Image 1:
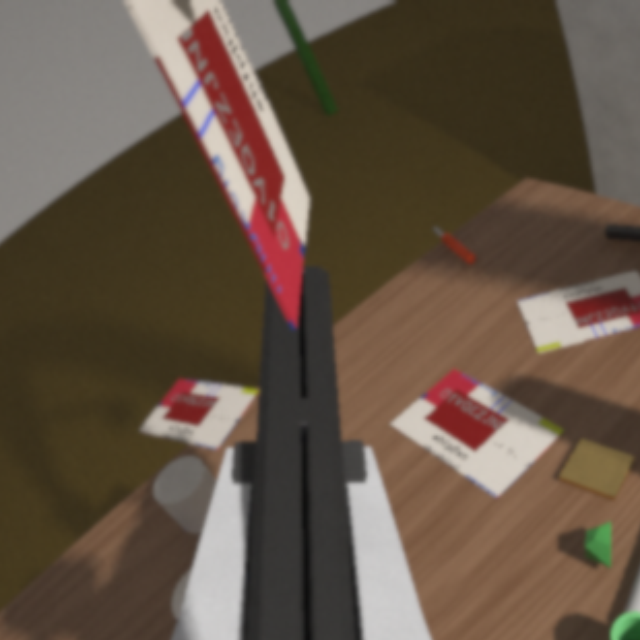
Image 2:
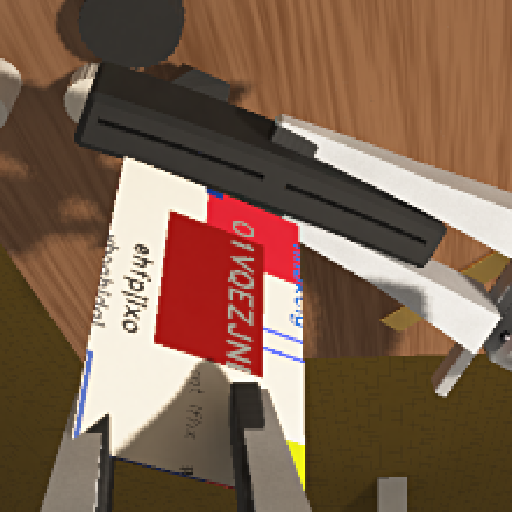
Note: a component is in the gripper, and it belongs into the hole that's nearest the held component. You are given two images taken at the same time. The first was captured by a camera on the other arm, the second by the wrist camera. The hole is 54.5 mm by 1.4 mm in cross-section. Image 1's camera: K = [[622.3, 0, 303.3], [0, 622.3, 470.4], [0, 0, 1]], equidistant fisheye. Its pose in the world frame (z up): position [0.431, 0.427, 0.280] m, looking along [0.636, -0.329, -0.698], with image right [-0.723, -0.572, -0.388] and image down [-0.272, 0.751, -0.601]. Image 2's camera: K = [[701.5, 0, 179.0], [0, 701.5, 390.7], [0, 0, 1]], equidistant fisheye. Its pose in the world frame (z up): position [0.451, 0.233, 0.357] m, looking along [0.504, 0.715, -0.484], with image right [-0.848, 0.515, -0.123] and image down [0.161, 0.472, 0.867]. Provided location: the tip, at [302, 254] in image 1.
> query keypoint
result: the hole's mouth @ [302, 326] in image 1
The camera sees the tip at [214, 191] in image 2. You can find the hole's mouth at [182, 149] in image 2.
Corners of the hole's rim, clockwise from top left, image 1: [298, 273], [303, 273], [306, 394], [300, 394]
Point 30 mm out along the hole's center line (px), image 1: [301, 222]
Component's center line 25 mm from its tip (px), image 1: [258, 158]
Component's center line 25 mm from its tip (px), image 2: [210, 257]
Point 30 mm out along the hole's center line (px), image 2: [185, 186]
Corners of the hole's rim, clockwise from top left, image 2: [101, 120], [260, 174], [258, 178], [100, 124]
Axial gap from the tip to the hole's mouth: 26.5 mm
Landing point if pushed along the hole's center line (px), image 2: [208, 158]
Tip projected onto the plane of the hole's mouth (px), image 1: [302, 347]
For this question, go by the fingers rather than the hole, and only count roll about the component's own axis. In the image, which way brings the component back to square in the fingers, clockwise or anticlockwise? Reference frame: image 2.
anticlockwise
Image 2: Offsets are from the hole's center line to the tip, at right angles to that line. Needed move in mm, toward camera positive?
4.2 mm
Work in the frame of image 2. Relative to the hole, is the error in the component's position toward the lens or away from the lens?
Away from the lens
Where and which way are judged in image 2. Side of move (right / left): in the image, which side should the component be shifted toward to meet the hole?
Left
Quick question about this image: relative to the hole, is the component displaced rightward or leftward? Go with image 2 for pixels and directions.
It's displaced rightward.
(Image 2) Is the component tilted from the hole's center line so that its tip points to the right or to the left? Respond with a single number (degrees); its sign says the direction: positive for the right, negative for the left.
8
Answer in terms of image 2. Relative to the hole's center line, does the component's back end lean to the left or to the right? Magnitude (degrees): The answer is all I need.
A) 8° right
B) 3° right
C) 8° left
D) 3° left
C
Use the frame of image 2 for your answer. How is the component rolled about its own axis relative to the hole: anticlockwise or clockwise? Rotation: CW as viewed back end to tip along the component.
Clockwise
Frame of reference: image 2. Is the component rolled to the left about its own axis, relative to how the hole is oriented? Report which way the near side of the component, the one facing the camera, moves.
No
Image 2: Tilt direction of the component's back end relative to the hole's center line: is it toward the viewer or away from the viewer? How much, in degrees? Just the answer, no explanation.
19° away
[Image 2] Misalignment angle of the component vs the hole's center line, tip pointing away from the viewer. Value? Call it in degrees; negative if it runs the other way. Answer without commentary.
-19
